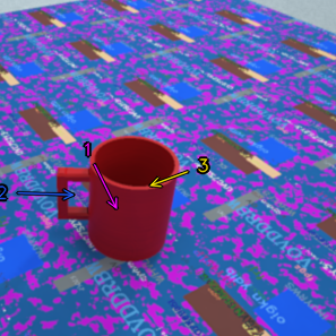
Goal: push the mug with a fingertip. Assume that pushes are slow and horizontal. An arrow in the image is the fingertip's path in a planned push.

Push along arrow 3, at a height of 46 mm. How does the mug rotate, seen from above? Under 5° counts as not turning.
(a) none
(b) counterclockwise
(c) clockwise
a
